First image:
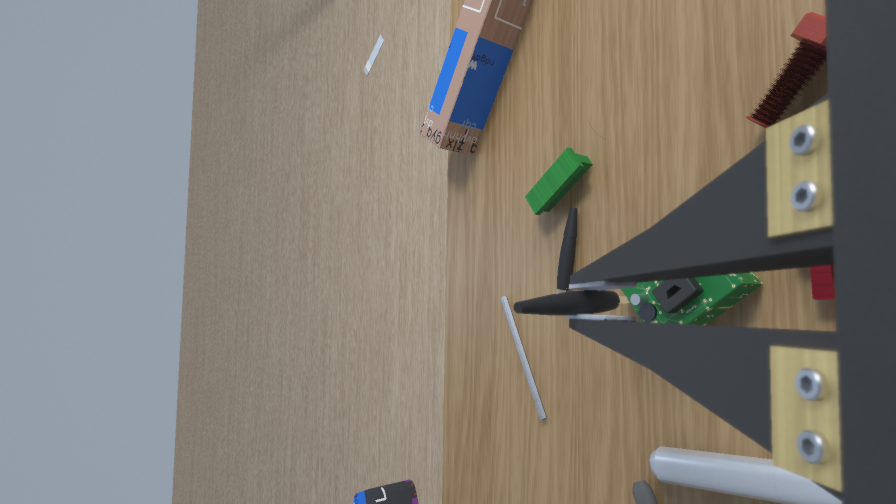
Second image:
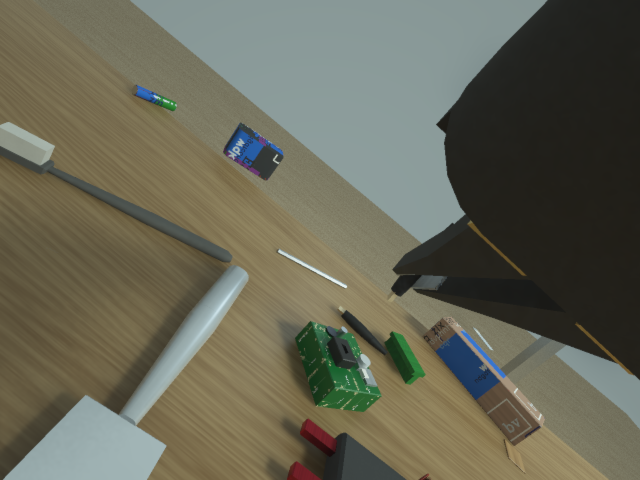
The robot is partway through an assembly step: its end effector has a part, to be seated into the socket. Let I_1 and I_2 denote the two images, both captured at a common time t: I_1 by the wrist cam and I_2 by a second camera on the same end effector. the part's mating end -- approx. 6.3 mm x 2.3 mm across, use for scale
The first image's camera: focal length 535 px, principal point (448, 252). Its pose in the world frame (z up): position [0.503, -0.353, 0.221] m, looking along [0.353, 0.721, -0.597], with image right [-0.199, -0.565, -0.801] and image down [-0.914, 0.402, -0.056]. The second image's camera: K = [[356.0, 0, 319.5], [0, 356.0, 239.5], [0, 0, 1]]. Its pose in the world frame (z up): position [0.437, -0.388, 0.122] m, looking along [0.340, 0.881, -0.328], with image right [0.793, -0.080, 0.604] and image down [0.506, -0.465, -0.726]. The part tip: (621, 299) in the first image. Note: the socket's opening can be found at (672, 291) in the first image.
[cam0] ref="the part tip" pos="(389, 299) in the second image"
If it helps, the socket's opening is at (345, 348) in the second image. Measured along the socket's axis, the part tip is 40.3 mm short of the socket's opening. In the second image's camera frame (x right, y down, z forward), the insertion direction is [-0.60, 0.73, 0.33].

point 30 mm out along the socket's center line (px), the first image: (626, 290)
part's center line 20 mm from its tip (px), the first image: (582, 302)
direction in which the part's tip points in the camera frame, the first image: [0.81, 0.00, 0.58]
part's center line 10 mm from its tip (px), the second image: (402, 285)
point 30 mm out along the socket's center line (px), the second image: (381, 313)
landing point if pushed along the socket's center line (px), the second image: (339, 350)
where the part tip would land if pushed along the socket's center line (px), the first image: (684, 299)
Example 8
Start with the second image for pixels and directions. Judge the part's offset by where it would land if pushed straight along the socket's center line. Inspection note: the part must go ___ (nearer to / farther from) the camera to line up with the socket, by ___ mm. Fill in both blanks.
Farther from, 5.8 mm
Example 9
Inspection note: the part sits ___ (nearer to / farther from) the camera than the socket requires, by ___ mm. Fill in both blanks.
Nearer to, 5.8 mm
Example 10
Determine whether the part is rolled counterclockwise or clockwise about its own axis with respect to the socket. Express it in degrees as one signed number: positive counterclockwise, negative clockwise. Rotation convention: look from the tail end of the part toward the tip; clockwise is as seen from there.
-36
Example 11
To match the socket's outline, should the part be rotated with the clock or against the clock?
against
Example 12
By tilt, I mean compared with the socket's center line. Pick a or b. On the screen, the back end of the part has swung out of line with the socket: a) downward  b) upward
b
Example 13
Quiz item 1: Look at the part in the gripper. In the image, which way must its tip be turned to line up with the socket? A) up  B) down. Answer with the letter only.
A
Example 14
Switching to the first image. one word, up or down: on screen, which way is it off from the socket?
down
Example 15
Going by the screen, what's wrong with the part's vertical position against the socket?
It's low
